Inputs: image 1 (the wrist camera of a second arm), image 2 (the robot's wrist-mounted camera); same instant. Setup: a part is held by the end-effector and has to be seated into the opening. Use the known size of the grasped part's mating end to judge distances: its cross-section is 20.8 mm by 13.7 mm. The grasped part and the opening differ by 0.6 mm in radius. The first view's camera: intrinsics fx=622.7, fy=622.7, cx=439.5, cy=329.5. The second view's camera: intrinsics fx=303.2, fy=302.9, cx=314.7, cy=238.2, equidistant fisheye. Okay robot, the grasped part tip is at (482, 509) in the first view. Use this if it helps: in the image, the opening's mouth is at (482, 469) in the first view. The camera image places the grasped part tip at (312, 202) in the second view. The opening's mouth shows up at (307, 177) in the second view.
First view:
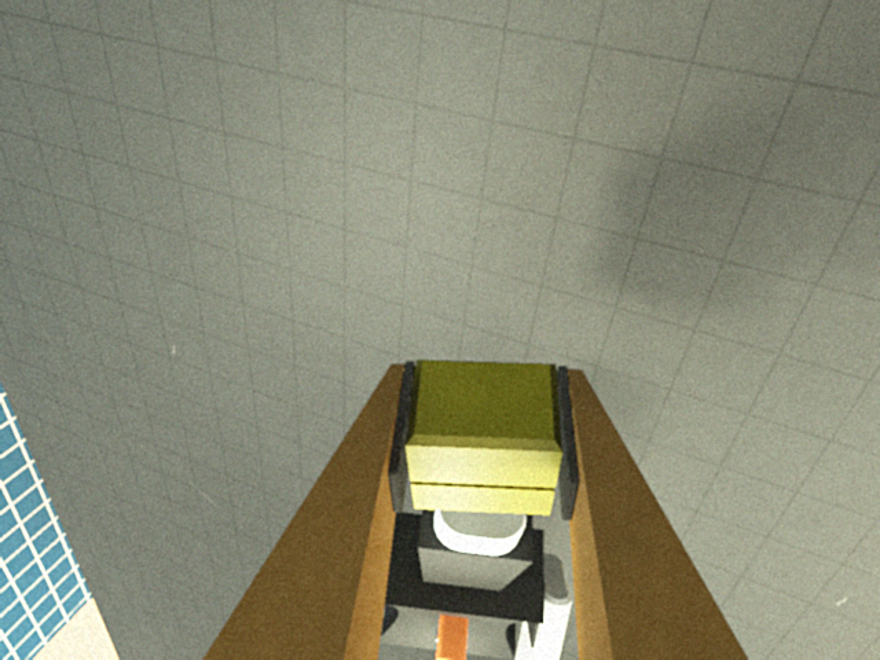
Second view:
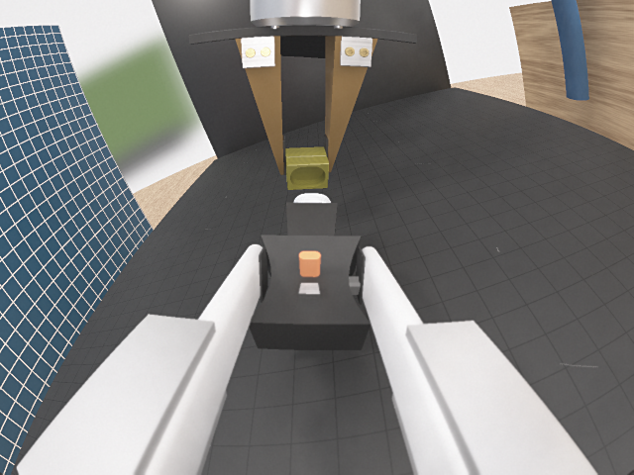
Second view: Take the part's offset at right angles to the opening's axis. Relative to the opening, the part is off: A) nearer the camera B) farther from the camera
B
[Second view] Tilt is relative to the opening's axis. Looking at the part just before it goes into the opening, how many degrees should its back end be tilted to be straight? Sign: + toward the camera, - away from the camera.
+2°
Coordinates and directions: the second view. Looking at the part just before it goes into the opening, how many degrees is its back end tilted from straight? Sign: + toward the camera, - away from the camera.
-2°
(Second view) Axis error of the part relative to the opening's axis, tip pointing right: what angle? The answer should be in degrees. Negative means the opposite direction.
8
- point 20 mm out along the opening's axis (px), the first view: (481, 515)
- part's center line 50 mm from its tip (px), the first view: (458, 578)
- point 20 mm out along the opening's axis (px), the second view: (311, 196)
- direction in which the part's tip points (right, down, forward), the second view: [0.01, -0.73, 0.68]
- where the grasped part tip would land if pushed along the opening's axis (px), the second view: (308, 180)
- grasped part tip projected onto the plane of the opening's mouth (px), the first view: (483, 458)
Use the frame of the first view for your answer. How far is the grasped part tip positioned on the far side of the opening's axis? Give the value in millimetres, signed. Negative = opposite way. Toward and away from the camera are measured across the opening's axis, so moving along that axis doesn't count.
3
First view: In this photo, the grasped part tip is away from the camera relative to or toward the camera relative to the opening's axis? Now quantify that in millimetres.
away, 3 mm
